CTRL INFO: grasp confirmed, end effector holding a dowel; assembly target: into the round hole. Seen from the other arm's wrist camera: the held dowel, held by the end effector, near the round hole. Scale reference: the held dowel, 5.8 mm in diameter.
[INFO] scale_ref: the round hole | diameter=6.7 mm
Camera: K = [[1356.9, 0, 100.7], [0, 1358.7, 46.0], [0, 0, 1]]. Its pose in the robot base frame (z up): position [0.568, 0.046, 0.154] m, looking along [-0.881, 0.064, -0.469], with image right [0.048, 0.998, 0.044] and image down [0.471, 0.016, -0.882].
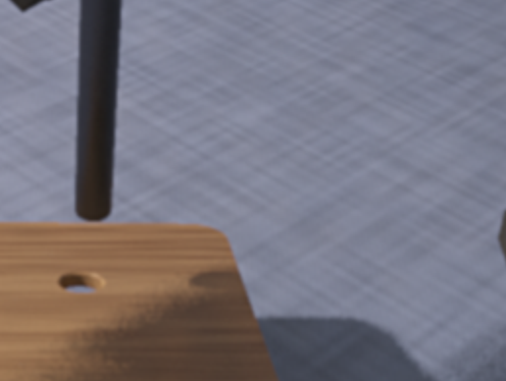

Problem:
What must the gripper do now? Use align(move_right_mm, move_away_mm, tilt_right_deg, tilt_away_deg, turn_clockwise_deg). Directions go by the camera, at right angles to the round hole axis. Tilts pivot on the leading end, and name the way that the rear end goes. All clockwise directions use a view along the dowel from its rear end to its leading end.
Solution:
align(-1.5, -0.3, 0, 22, 0)

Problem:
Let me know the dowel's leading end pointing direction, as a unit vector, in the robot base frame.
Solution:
[-0.17, 0.02, -0.99]

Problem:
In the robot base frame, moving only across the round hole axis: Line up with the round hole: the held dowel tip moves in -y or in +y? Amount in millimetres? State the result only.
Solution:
-y, 1.5 mm

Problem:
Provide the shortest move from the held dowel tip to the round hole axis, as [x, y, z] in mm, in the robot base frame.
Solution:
[0.2, -1.5, 0.1]

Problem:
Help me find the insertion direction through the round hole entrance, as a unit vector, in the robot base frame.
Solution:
[0.21, 0.00, -0.98]

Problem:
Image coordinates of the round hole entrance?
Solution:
(81, 282)

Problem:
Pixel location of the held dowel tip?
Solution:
(93, 210)

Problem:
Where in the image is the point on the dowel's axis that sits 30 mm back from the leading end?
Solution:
(98, 54)

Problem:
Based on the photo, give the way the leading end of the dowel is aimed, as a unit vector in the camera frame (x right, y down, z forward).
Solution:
[-0.03, 0.79, 0.61]

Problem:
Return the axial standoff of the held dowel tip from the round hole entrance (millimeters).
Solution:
11.7 mm

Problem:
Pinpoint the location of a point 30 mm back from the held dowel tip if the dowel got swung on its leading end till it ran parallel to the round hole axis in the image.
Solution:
(99, 18)

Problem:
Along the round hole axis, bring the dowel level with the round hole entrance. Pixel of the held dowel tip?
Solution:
(90, 281)
